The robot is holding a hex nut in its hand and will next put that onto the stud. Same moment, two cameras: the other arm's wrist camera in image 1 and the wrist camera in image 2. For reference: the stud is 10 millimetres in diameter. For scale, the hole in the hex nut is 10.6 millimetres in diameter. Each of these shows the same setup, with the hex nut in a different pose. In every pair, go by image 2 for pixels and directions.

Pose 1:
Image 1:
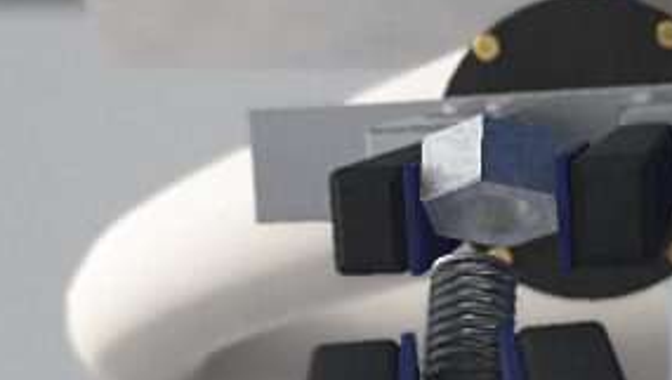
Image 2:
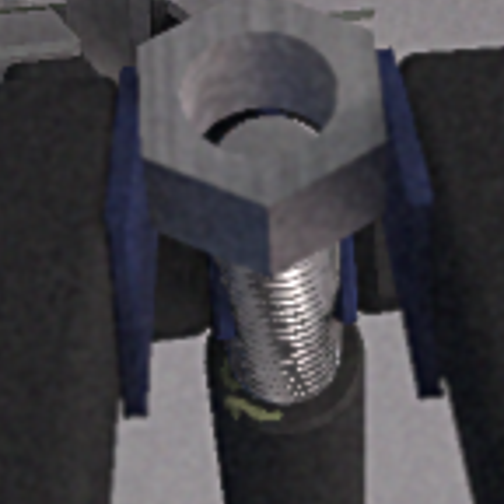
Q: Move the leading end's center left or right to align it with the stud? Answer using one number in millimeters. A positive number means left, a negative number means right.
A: -0.5

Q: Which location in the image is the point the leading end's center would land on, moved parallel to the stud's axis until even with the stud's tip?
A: [270, 246]

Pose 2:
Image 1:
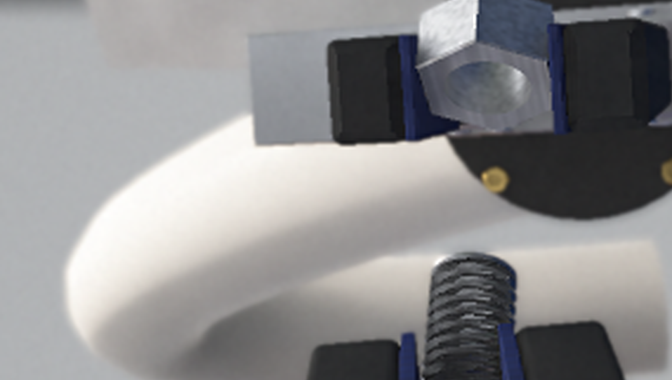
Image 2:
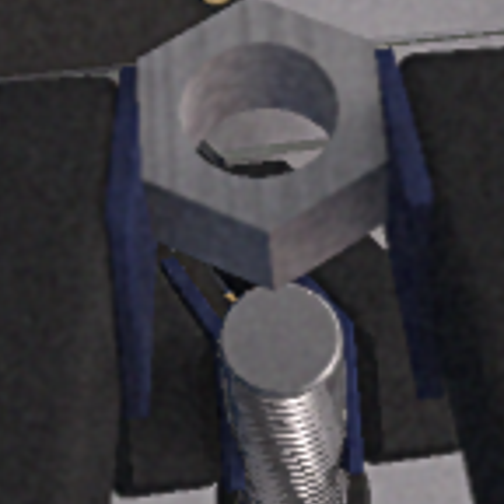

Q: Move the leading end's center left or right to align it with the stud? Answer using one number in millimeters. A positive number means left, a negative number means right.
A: 0.0

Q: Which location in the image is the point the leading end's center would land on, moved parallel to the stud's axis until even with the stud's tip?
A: [279, 337]

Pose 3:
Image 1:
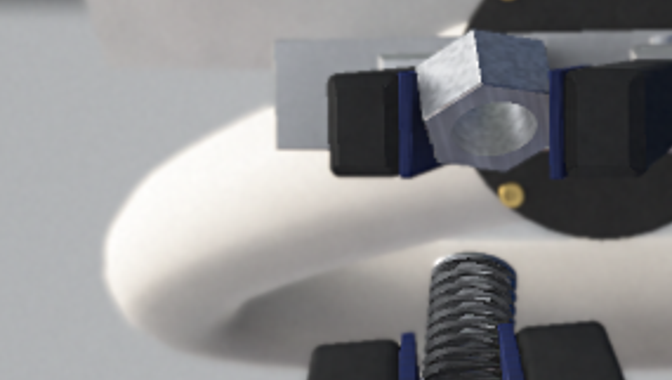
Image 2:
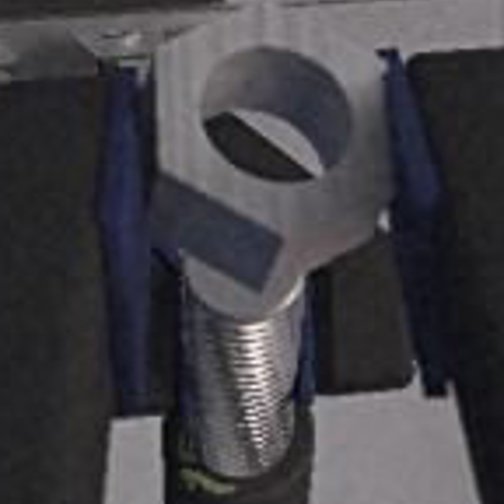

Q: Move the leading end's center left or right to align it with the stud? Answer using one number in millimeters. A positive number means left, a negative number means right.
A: 0.3

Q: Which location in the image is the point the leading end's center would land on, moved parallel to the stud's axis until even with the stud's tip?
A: [245, 325]

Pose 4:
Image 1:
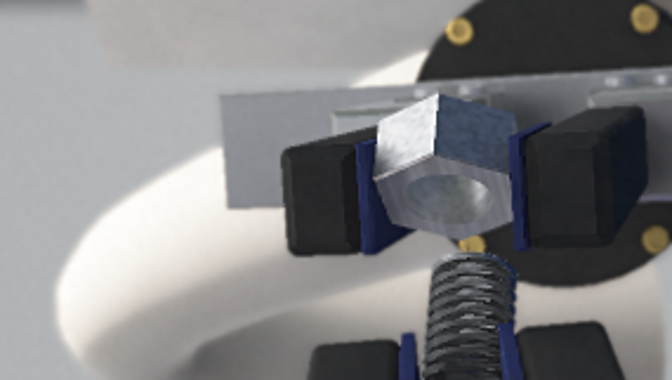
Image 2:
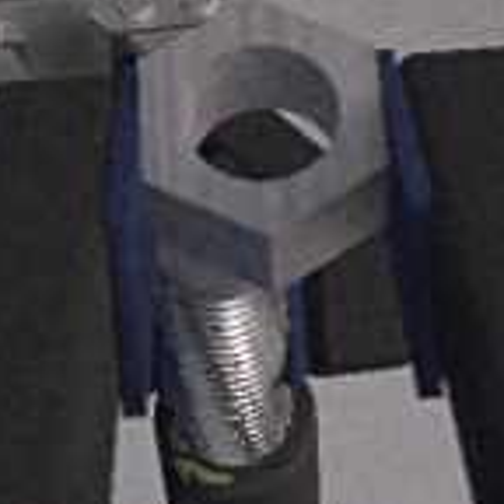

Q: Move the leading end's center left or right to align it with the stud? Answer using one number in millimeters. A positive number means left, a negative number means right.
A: 3.9

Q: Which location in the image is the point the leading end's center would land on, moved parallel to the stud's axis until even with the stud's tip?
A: [269, 246]
